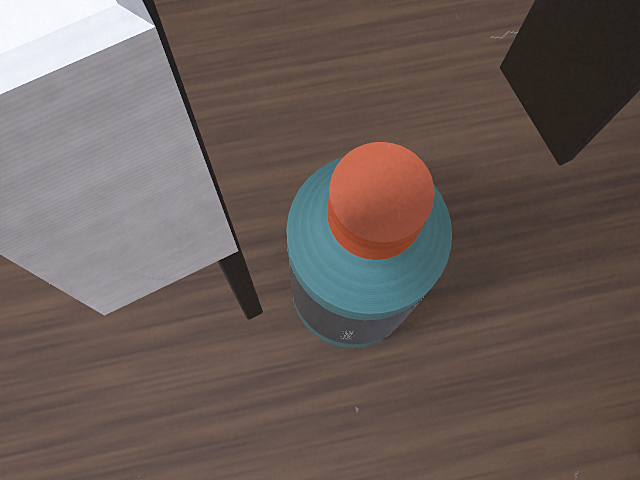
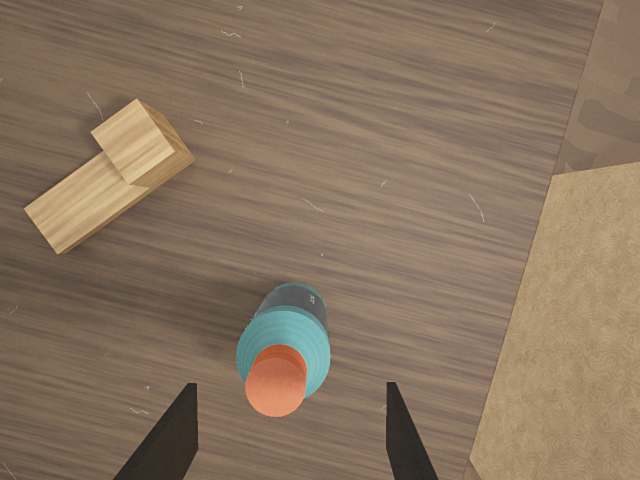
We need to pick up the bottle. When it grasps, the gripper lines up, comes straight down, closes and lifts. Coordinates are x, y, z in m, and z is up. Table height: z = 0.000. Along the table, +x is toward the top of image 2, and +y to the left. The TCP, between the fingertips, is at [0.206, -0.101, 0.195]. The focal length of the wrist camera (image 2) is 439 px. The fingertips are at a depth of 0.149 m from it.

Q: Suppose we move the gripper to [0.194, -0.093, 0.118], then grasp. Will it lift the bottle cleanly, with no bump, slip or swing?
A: Yes.

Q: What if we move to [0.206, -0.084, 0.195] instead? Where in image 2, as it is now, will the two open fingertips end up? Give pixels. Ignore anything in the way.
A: [145, 416] and [333, 415]

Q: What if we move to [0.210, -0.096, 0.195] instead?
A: [181, 406] and [369, 405]
